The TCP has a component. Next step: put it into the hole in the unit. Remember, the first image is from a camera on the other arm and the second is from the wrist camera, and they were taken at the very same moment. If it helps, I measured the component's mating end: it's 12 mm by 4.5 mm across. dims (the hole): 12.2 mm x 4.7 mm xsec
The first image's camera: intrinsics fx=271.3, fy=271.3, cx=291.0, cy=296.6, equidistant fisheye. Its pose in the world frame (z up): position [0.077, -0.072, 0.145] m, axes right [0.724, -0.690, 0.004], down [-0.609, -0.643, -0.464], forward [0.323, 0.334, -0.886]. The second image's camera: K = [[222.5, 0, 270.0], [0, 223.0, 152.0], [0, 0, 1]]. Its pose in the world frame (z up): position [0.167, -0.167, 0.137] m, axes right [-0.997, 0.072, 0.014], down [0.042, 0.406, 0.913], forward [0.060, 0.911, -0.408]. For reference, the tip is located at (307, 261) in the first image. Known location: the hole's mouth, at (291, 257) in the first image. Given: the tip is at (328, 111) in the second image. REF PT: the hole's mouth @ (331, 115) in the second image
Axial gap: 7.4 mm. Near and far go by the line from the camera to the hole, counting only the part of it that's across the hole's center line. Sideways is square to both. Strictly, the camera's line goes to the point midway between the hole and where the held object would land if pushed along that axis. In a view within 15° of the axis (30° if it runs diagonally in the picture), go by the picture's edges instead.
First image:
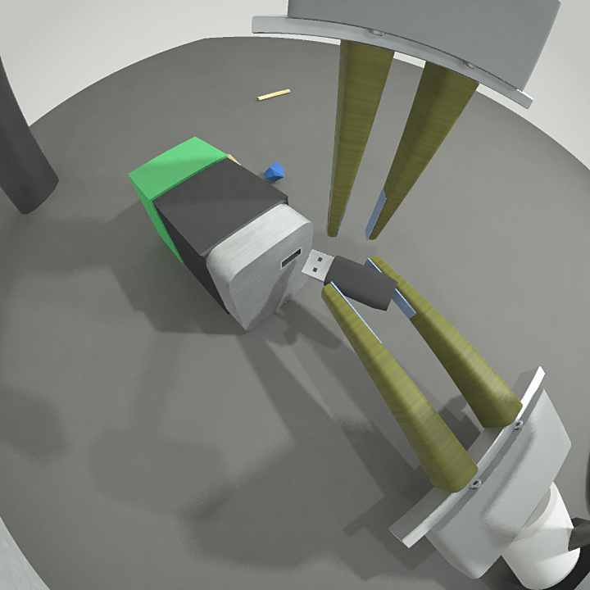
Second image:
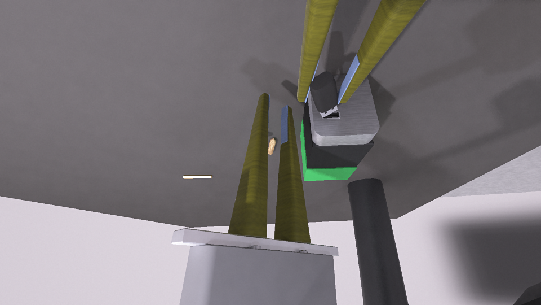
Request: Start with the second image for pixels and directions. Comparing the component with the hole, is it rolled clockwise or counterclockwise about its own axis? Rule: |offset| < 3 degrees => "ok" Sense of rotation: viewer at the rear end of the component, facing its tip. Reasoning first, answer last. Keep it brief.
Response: Across its tip, its midline runs from (321, 115) to (336, 107)
Matched to the hole, that would run from (320, 113) to (337, 110)
So it's rolled about 22° counterclockwise
Answer: Counterclockwise
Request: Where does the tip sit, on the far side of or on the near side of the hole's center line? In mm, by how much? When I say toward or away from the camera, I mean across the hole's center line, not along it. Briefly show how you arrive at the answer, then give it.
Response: The second image: tip at (328, 111), hole at (331, 115)
The first image: tip at (307, 261), hole at (291, 257)
Let g be the gap along the axis, d the offset away from the second image's camera, and s the offset to the right in the second image
s ≈ -2.4 mm
In the second image it looks 2.2 mm out along the axis: 0.57 g + 0.82 d + 0.01 s = 2.2
In the first image it looks 6.8 mm out along the axis: 0.91 g + 0.29 d - 0.31 s = 6.8
Solving: g = 7.4 mm, d = -2.5 mm
Answer: 2.5 mm to the near side
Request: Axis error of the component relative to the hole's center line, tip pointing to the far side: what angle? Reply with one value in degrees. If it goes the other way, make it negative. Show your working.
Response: Tip at (328, 111)
30 mm back along its center line: (323, 90)
If it were straight, that would be at (336, 83)
The difference has a component of 8.2 px to the near side
At about 1.29 px/mm, that's 8.2 / 1.29 = 6.4 mm
Its rear end leans asin(6.4 / 30) = 12° that way, so its tip points to the far side
Answer: +12
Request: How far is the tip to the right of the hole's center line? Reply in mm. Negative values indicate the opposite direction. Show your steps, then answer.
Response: Tip at (328, 111), hole at (331, 115)
Gap along the axis ≈ 7.4 mm
Pushed straight in, it lands at (327, 117)
Its miss has a component of 3.2 px left
Scale that way ≈ 1.32 px/mm
Offset = 3.2 / 1.32 = 2.4 mm
Answer: -2.4
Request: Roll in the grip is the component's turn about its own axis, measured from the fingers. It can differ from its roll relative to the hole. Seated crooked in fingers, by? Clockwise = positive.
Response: -24°
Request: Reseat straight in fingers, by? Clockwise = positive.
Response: +24°
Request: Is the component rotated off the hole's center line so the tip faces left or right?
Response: Right
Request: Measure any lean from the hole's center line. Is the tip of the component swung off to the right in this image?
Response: Yes.
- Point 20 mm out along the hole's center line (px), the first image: (322, 284)
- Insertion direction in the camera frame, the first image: [-0.69, -0.64, 0.33]
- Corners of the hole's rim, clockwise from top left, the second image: (322, 113), (338, 112), (339, 117), (323, 118)
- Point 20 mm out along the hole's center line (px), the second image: (336, 99)
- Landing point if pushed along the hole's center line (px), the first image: (296, 252)
